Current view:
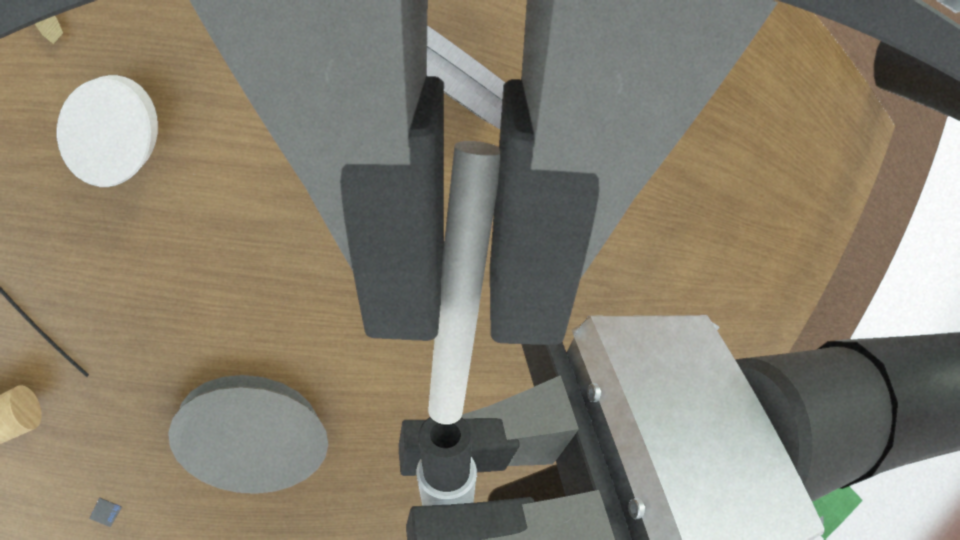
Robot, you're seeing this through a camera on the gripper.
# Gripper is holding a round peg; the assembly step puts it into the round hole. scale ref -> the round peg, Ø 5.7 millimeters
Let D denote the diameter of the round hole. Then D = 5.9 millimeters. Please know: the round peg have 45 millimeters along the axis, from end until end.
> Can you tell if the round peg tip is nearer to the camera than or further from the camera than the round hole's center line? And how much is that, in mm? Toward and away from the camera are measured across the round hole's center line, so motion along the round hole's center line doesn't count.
1.7 mm nearer

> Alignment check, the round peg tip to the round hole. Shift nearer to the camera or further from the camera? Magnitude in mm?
1.7 mm further

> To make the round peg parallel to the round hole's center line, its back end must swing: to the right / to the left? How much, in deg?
5° left

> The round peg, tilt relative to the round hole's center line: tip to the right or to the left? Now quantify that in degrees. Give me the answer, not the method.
5° left

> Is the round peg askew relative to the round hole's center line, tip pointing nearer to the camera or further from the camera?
Nearer
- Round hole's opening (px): [445, 434]
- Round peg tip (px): [445, 411]
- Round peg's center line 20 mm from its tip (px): [456, 317]
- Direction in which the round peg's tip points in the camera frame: [-0.12, 0.85, 0.51]
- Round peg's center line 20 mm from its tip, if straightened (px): [443, 336]
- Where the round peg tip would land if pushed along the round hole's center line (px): [446, 442]
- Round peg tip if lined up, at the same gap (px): [444, 402]
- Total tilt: 12°
